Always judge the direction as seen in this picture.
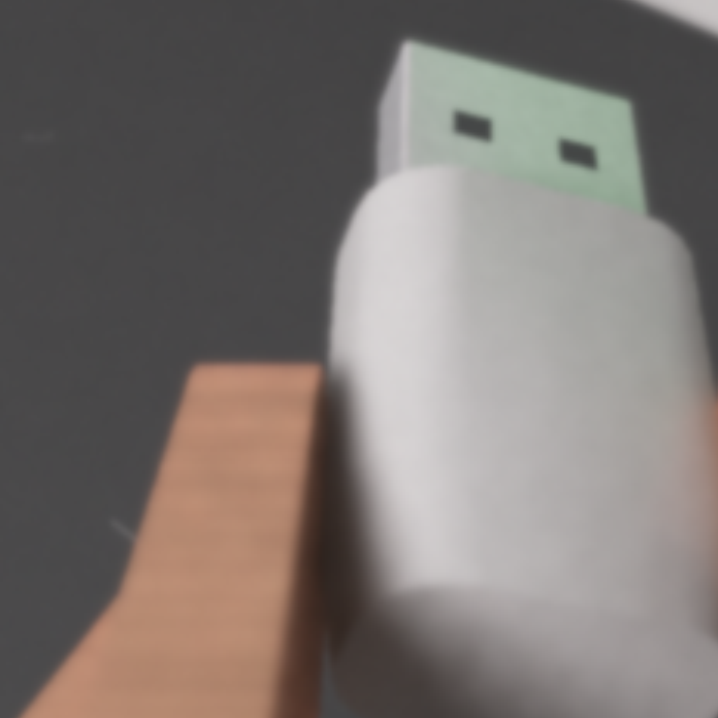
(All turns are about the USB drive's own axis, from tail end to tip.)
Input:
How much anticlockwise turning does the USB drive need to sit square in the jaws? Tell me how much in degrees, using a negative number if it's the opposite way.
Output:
+18
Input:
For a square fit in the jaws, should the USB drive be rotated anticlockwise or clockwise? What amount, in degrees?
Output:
18 degrees anticlockwise
